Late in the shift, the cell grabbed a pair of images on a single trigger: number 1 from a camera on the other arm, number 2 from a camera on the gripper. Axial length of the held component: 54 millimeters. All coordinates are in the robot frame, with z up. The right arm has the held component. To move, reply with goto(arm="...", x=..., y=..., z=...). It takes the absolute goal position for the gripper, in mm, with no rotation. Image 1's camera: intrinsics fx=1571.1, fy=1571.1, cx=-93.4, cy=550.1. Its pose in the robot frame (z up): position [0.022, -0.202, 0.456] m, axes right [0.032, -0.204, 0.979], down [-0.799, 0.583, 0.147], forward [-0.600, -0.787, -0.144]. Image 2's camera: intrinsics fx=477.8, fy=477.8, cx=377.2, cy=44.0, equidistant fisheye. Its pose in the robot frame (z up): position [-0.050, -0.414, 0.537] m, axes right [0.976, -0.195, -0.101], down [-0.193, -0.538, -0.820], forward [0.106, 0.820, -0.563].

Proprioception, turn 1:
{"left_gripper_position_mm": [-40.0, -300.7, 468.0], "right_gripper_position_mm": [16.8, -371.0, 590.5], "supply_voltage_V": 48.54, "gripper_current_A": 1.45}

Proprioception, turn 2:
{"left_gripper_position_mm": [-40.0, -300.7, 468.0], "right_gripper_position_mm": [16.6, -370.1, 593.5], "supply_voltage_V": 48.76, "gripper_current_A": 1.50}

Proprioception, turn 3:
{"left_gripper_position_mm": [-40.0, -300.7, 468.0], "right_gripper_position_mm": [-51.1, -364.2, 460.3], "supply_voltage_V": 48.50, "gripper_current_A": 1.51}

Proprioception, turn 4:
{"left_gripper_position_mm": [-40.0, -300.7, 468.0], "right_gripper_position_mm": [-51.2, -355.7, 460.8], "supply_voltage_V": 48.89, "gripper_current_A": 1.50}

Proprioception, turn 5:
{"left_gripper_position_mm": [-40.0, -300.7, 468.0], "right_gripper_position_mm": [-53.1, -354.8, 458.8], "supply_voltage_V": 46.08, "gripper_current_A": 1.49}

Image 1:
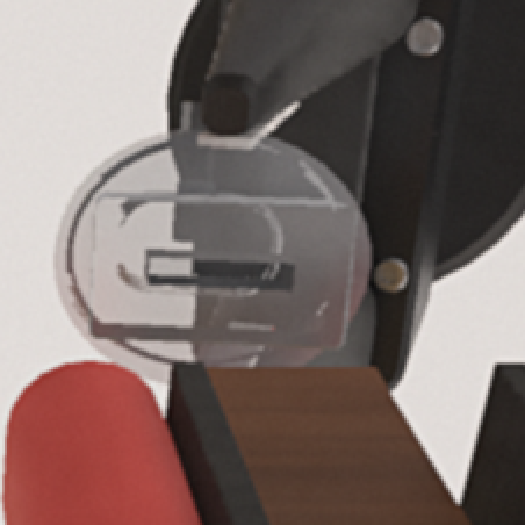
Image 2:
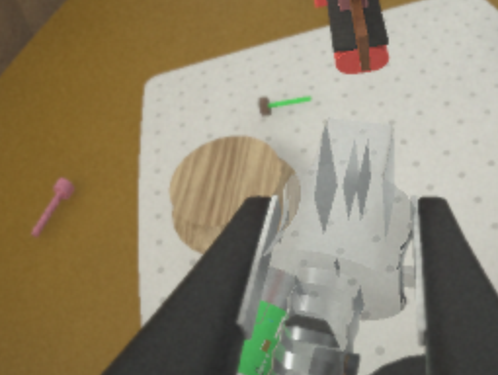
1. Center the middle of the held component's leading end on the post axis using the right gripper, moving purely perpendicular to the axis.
goto(arm="right", x=-48.5, y=-354.7, z=457.2)
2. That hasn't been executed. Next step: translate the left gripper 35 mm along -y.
goto(arm="left", x=-40.0, y=-335.7, z=468.0)
